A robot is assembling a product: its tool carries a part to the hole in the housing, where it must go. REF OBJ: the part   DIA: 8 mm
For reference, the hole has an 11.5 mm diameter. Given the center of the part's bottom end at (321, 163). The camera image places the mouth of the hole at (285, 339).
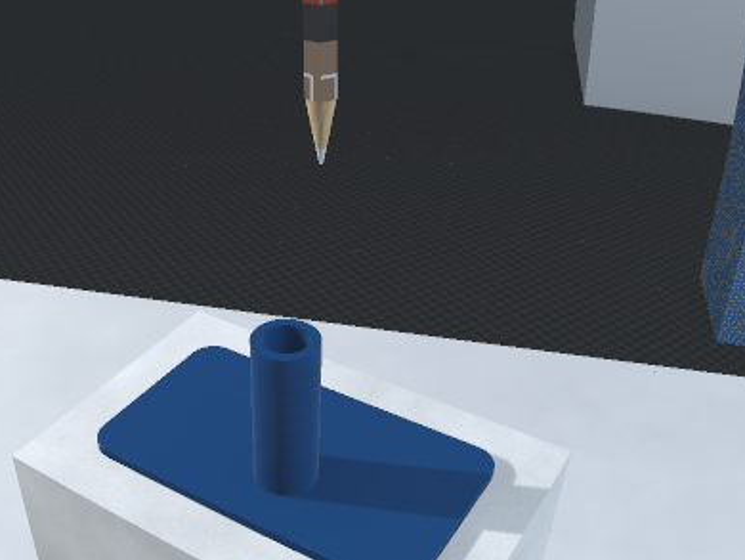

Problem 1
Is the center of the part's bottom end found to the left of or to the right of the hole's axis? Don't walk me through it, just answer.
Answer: Right

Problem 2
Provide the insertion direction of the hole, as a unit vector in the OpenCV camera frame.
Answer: [0.03, 0.84, 0.55]

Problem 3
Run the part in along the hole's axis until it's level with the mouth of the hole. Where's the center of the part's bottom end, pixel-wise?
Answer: (319, 314)

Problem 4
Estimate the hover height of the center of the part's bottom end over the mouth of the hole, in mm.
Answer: 40.2

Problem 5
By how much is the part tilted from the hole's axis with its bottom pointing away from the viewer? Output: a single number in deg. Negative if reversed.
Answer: 0

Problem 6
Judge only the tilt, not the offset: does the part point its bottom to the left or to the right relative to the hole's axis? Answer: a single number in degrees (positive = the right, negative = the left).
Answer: 1

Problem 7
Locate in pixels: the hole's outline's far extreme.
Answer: (286, 325)

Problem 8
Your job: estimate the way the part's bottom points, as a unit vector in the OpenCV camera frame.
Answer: [0.04, 0.84, 0.54]

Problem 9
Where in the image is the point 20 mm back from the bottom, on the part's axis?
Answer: (320, 77)

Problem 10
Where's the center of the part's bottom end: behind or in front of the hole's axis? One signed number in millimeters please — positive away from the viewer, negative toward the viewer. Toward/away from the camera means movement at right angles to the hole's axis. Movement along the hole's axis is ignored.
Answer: 10.2
